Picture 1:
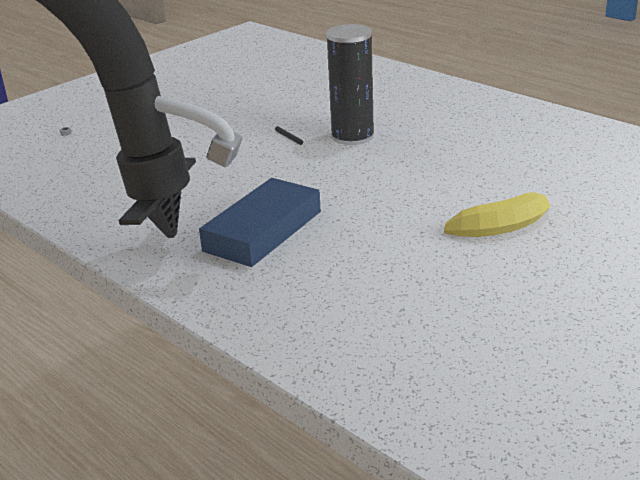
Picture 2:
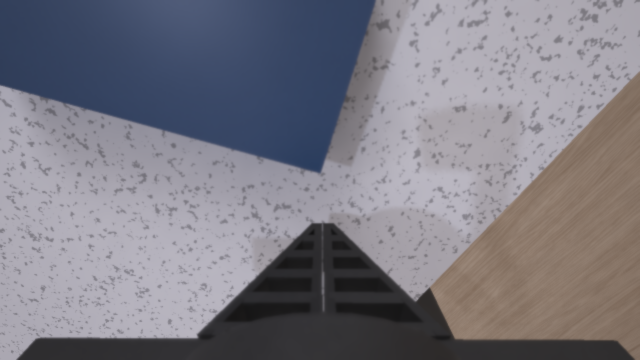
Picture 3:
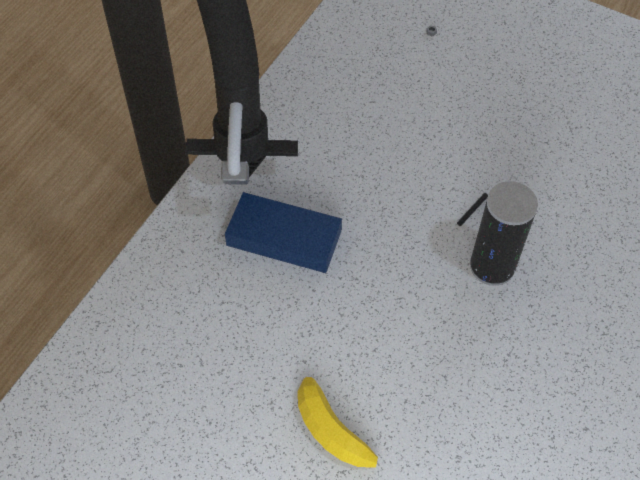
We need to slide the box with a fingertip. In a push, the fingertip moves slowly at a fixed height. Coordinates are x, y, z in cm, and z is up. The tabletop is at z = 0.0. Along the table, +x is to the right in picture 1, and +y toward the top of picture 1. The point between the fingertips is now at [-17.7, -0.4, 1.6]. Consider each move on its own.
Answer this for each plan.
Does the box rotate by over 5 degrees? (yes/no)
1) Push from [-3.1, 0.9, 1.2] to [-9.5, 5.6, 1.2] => yes
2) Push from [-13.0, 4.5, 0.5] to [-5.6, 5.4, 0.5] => yes
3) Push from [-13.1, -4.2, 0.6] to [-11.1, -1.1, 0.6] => no
